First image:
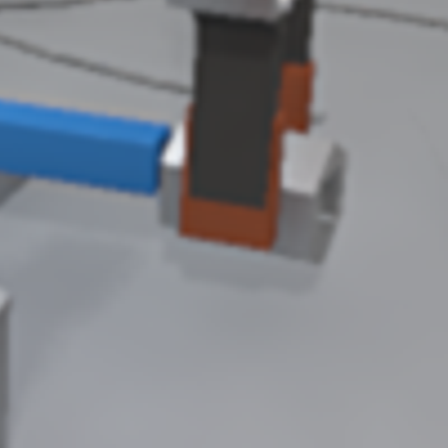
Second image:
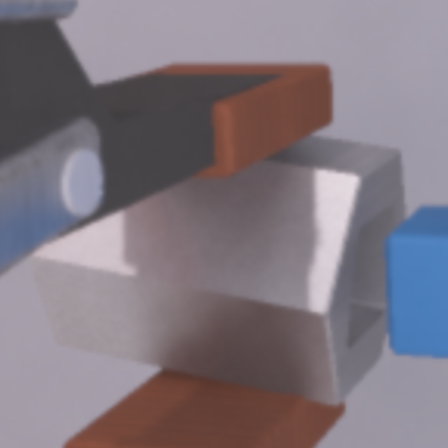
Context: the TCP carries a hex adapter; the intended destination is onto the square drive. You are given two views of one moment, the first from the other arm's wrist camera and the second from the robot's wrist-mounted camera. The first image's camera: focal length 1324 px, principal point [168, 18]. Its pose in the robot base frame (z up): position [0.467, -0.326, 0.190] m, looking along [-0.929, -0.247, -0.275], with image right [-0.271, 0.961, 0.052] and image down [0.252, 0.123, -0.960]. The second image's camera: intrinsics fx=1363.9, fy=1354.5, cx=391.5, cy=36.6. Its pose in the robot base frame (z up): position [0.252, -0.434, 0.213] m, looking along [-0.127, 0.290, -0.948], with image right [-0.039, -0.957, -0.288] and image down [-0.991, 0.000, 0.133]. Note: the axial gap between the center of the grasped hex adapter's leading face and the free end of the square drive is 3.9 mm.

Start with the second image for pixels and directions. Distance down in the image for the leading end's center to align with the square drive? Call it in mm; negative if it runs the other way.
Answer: 0
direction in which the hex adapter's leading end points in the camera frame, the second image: [0.95, 0.13, -0.28]
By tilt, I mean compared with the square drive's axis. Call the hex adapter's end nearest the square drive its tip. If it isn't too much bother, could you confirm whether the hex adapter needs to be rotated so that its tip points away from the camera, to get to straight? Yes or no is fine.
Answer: No
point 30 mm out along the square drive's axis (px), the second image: [140, 263]
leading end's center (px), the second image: [371, 273]
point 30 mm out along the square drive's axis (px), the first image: [301, 182]
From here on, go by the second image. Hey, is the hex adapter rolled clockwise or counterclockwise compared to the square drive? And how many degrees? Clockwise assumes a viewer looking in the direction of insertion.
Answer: counterclockwise, 1°
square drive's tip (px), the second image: [401, 277]
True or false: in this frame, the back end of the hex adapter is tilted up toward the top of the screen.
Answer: True
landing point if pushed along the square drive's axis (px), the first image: [164, 169]
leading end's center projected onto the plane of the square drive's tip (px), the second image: [407, 275]
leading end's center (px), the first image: [182, 171]
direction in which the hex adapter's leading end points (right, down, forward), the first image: [-0.92, -0.16, 0.37]
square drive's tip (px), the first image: [164, 161]
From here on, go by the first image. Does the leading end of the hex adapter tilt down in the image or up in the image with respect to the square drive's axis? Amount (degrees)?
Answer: up, 3°
